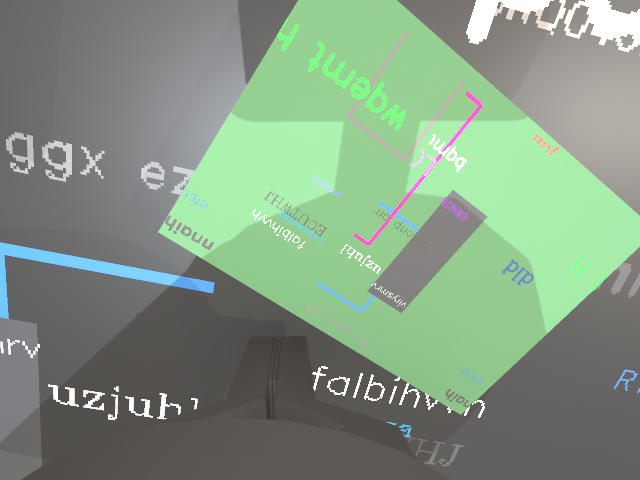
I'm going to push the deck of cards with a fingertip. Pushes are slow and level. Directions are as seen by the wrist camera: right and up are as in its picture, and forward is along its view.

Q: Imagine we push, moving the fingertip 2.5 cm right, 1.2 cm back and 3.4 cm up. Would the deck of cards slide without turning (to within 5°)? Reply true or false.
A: true
